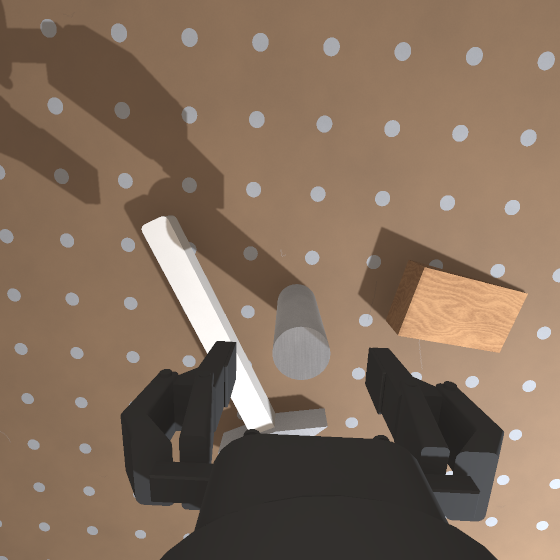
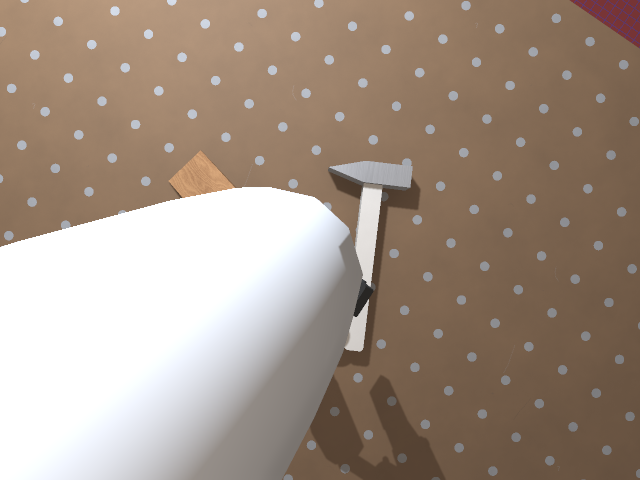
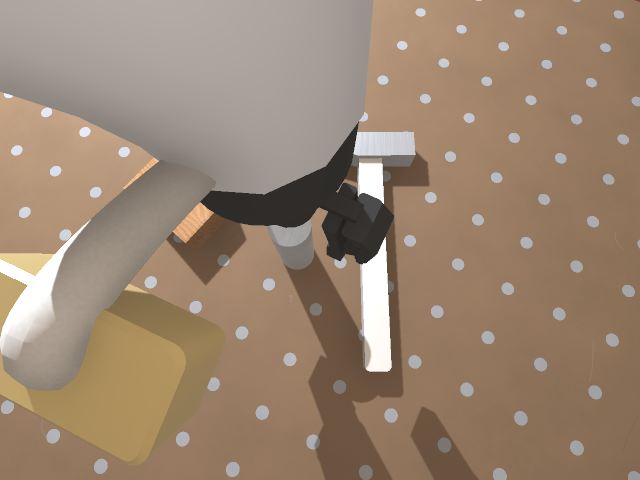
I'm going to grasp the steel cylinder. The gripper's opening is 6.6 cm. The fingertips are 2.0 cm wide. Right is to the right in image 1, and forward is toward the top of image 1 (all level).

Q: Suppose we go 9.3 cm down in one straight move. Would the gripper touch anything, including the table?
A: Yes.
